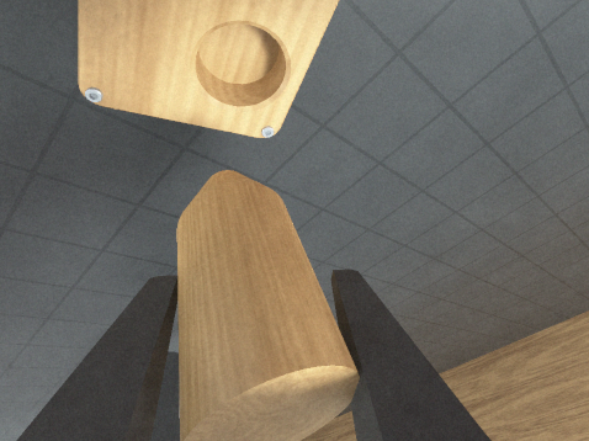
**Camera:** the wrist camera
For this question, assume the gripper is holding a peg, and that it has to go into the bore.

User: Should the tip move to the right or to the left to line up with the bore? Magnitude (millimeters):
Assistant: right, 8.3 mm
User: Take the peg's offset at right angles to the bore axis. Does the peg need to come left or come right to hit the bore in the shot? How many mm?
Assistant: Right, 8.3 mm
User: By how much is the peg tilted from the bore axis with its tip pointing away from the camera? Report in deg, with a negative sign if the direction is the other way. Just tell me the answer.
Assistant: +9
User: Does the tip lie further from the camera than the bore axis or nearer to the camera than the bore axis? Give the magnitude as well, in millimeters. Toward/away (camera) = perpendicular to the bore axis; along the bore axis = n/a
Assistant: further, 23.4 mm
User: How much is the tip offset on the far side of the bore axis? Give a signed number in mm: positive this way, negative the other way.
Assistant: +23.4
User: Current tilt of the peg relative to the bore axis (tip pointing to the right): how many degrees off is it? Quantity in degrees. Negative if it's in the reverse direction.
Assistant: -7
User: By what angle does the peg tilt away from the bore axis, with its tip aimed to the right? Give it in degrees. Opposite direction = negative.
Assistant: -7
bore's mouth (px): [242, 71]
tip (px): [225, 186]
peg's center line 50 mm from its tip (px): [257, 330]
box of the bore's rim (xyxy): [195, 25, 286, 108]
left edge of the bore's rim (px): [195, 71]
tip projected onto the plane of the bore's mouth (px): [224, 121]
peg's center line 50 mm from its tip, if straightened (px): [229, 353]
